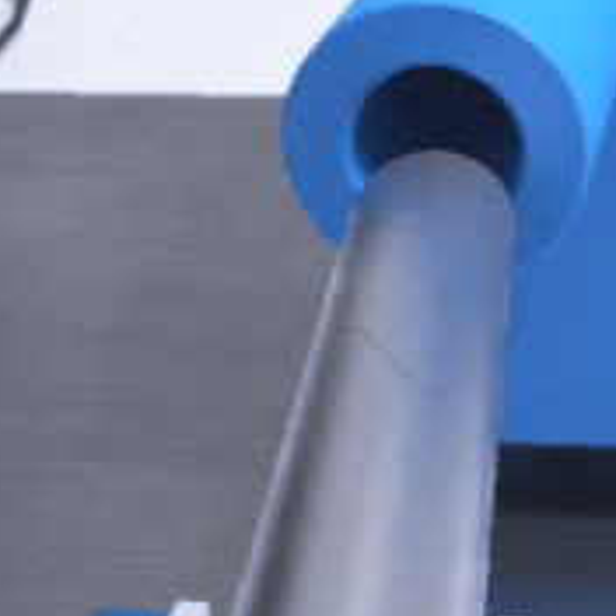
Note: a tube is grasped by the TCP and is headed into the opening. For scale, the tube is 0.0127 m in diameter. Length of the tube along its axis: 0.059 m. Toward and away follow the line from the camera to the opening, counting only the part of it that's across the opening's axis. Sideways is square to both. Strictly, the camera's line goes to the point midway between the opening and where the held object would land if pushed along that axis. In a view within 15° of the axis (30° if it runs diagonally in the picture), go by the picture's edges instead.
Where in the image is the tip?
(432, 226)
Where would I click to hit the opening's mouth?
(434, 148)
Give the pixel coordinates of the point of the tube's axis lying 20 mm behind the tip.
(403, 381)
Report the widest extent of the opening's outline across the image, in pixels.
169
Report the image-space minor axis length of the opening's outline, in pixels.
154
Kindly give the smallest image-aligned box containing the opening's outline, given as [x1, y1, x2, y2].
[350, 69, 517, 225]
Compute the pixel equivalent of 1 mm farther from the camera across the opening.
11.4
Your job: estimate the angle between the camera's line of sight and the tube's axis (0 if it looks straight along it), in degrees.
29
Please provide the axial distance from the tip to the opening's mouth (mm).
4
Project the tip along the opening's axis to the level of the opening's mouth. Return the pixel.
(446, 198)
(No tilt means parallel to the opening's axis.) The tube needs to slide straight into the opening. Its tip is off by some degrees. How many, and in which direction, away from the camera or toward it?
5 degrees, away from the camera.
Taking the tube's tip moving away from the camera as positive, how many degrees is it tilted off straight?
5°
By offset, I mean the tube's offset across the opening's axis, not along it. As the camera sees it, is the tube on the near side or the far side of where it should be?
the far side
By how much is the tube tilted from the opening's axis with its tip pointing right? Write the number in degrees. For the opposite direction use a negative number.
-8
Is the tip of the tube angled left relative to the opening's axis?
yes
